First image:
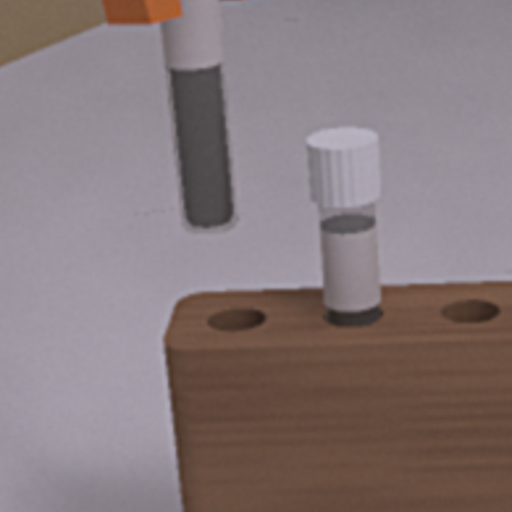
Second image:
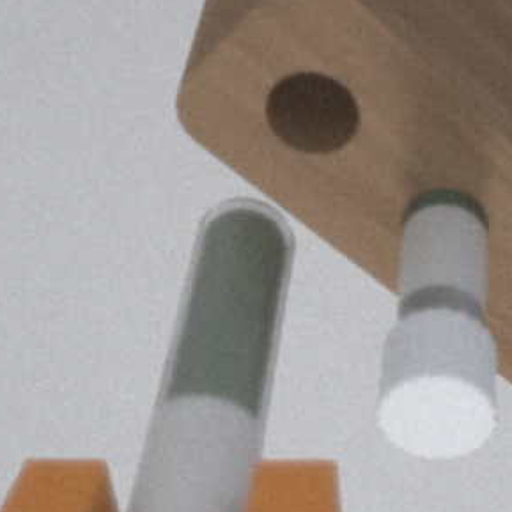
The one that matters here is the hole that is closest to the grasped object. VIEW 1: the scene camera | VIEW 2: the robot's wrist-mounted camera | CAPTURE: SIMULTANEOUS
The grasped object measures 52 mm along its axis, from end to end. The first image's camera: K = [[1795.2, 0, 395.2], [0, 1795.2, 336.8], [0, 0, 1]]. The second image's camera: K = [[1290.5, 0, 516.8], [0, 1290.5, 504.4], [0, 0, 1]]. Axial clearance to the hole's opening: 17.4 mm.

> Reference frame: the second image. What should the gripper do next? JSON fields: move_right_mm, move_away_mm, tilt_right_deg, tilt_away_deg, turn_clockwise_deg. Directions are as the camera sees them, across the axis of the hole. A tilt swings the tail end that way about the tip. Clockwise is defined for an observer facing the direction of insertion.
{"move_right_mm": 3.8, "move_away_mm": -2.3, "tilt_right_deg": 0, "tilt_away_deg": 0, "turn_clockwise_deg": 0}

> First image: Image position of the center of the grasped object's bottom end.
(210,224)

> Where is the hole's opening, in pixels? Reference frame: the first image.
(237,319)

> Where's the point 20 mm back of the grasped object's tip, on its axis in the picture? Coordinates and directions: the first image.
(197,96)

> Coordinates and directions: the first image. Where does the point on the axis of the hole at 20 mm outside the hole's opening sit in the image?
(225,198)

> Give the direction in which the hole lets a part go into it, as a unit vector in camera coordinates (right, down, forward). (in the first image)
[0.05, 0.91, 0.41]

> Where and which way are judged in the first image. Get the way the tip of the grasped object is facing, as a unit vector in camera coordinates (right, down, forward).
[0.05, 0.91, 0.41]

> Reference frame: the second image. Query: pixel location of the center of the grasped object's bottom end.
(248,233)

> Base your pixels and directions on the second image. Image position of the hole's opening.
(312,114)

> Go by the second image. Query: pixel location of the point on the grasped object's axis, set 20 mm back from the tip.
(216,388)

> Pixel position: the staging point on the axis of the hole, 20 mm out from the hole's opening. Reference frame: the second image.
(291,241)

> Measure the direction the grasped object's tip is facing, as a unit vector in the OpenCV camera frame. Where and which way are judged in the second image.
[-0.01, -0.76, 0.65]

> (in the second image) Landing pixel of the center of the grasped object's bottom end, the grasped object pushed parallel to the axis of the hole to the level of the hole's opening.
(270,124)

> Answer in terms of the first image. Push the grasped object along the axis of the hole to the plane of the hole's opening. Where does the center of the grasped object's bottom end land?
(221,330)
